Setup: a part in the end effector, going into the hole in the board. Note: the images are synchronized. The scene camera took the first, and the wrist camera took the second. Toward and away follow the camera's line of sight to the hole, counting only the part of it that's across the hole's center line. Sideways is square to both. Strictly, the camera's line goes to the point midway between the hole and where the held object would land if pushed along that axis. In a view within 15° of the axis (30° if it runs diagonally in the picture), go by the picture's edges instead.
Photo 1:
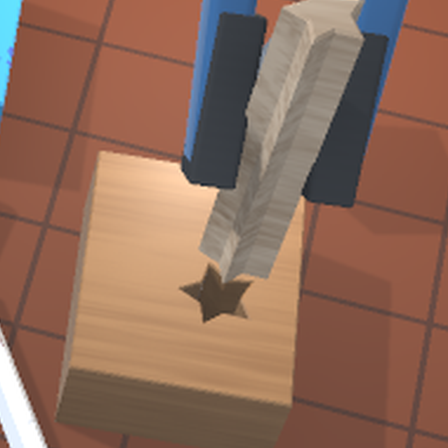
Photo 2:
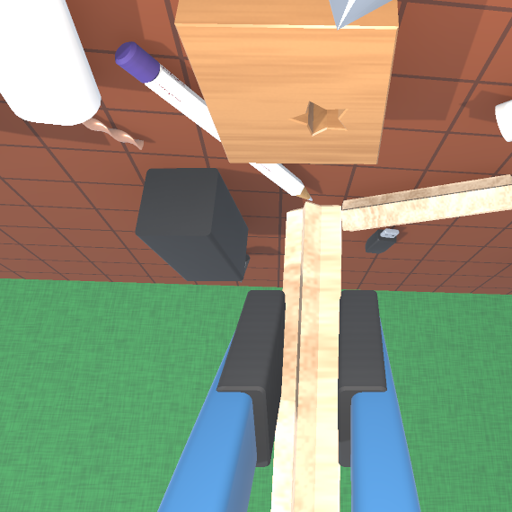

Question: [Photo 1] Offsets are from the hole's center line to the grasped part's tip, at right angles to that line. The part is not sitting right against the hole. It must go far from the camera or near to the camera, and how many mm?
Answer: Far from the camera, by 7.6 mm.
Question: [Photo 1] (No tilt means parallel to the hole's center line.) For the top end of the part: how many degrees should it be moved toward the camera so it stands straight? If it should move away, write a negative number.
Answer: -2°
